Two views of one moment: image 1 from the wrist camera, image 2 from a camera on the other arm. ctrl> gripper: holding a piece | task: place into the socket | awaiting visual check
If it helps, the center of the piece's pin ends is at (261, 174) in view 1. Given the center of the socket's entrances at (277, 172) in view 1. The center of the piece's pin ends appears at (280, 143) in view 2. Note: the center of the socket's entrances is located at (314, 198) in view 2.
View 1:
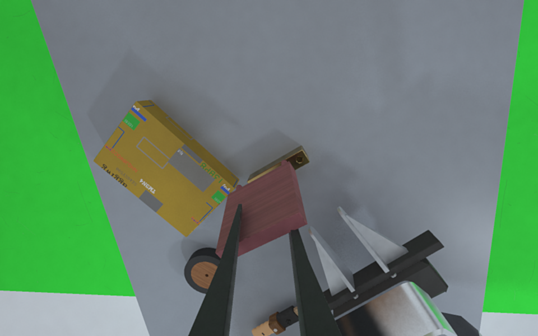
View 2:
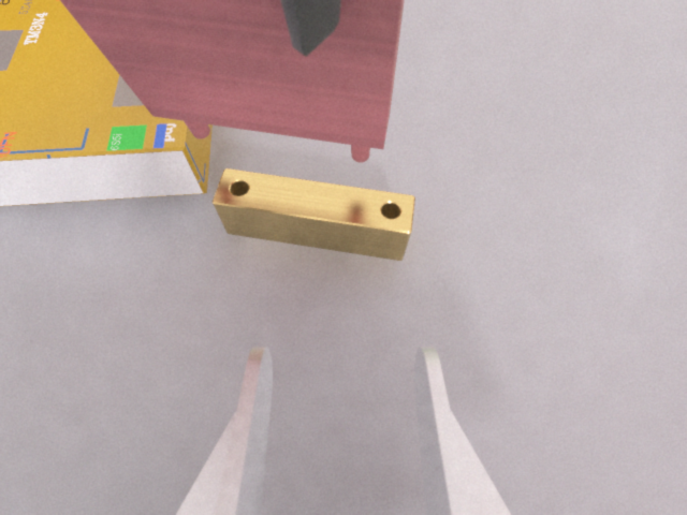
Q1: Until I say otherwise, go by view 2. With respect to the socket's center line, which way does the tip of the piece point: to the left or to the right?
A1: Right

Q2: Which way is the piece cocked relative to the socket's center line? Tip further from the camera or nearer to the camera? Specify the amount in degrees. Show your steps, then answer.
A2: If it were straight, the piece would be seen about 43° from end-on
It's seen about 33° from end-on
Its back end leans 43 - 33 = 10° nearer to the camera, so its tip points further from the camera
Answer: Further, 10 degrees

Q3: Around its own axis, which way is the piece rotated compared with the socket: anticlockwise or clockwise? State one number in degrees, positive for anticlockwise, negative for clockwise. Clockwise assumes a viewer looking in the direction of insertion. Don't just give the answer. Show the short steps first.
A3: Across its tip, its midline runs from (193, 131) to (369, 156)
Matched to the socket, that would run from (193, 132) to (369, 155)
So it's rolled about 1° clockwise
Answer: -1

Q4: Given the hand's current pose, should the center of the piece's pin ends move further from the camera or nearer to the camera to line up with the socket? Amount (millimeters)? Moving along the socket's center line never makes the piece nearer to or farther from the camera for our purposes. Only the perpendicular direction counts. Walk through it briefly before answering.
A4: View 2: tip at (280, 143), socket at (314, 198)
View 1: tip at (261, 174), socket at (277, 172)
Let g be the gap along the axis, d the offset away from view 2's camera, and s the offset to the right in view 2
s ≈ -7.3 mm
In view 2 it looks 15.5 mm out along the axis: 0.58 g + 0.81 d + 0.04 s = 15.5
In view 1 it looks 4.3 mm out along the axis: 0.33 g - 0.49 d - 0.81 s = 4.3
Solving: g = 11.7 mm, d = 11.1 mm
Answer: Nearer, 11.1 mm

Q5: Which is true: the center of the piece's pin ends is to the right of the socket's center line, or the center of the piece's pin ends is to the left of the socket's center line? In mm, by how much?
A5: Left, 7.3 mm

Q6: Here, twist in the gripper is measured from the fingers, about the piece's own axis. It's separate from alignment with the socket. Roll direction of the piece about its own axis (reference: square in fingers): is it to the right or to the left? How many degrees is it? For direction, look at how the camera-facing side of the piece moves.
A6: Right, 32 degrees
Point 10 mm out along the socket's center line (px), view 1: (276, 175)
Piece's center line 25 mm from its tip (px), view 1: (260, 191)
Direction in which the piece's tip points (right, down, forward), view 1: [-0.01, -0.47, 0.88]
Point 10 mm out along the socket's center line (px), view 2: (312, 176)
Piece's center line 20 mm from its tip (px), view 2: (263, 96)
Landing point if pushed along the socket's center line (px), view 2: (285, 171)
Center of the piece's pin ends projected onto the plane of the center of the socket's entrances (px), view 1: (262, 170)

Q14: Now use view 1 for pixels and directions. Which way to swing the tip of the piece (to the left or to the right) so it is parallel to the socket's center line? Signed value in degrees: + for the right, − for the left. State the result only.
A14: 8
